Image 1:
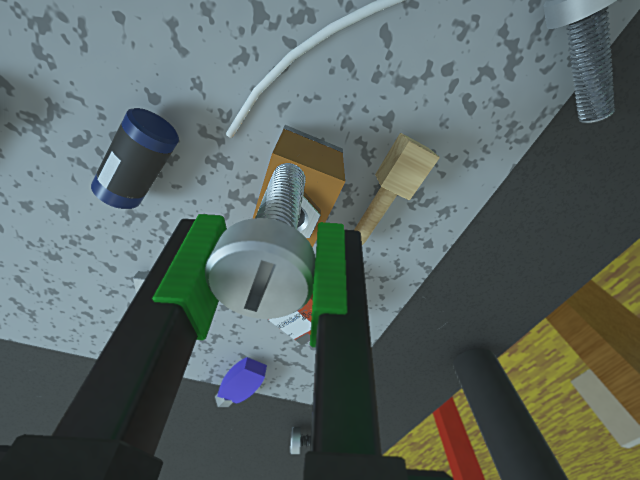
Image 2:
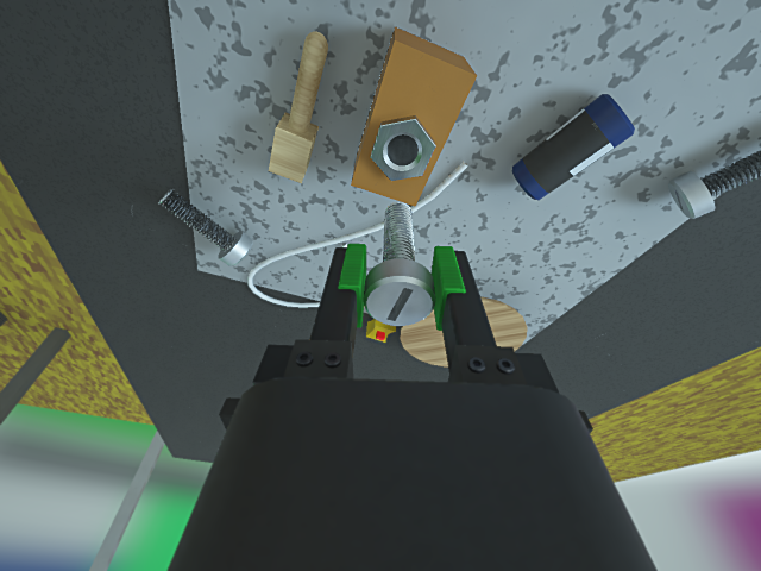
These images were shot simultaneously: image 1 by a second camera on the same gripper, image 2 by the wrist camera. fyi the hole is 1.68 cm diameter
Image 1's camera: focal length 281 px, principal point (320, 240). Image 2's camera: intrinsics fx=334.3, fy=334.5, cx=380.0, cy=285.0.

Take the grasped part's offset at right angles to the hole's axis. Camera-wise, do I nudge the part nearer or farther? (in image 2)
nearer

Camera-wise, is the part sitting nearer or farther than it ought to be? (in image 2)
farther

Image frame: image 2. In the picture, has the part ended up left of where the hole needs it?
Yes

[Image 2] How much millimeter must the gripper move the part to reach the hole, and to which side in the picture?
3 mm to the right
